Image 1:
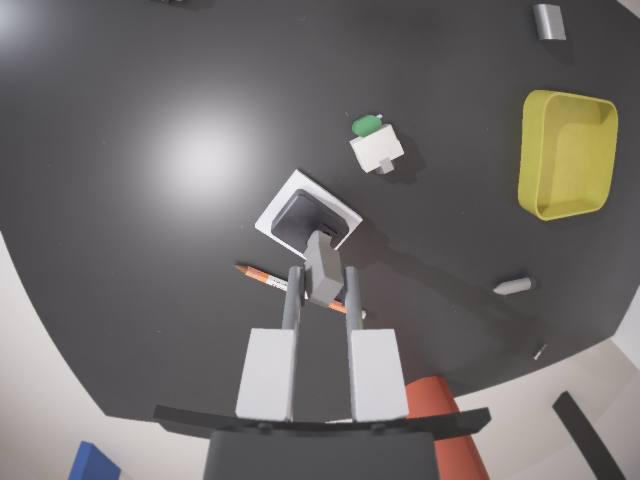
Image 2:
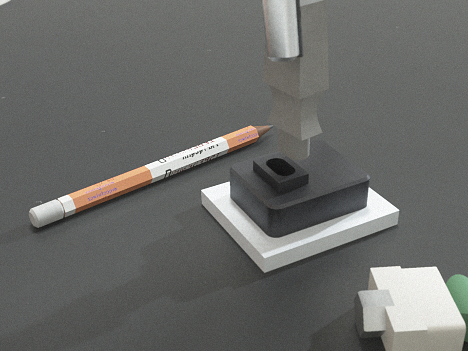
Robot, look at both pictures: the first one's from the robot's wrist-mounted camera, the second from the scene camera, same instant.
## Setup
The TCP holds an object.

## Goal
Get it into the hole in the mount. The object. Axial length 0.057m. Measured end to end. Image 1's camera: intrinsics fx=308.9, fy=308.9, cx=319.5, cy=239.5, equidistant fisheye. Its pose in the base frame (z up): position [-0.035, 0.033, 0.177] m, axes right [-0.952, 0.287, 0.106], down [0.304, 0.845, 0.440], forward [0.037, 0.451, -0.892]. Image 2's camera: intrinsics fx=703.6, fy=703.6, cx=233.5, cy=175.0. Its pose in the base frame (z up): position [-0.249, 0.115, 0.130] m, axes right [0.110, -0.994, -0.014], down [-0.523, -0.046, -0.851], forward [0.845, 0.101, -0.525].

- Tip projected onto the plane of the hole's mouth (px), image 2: (293, 162)
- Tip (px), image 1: (315, 238)
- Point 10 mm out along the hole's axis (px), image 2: (281, 142)
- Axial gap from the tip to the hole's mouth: 4 mm
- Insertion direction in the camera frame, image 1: [-0.11, -0.44, 0.89]
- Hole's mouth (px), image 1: (321, 240)

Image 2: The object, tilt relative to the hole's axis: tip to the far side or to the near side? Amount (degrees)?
1° to the near side
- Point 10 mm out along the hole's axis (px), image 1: (323, 247)

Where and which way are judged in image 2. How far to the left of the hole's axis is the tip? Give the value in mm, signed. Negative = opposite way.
-5

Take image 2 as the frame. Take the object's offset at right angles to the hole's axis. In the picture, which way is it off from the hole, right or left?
right
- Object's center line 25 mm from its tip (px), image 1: (319, 258)

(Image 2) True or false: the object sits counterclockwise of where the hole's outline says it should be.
True.

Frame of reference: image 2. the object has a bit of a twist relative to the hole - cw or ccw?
ccw
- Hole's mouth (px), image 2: (280, 166)

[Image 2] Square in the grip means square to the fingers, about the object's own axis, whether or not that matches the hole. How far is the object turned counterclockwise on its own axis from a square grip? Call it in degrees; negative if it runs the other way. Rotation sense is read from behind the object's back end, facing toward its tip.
-30
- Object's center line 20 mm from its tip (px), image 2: (294, 102)

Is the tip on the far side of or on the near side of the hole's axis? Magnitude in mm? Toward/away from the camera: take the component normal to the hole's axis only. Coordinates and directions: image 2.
3 mm to the far side
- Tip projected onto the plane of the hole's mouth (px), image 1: (314, 236)
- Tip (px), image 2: (293, 152)

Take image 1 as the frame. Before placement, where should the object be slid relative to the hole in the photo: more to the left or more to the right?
It should be slid more to the right.
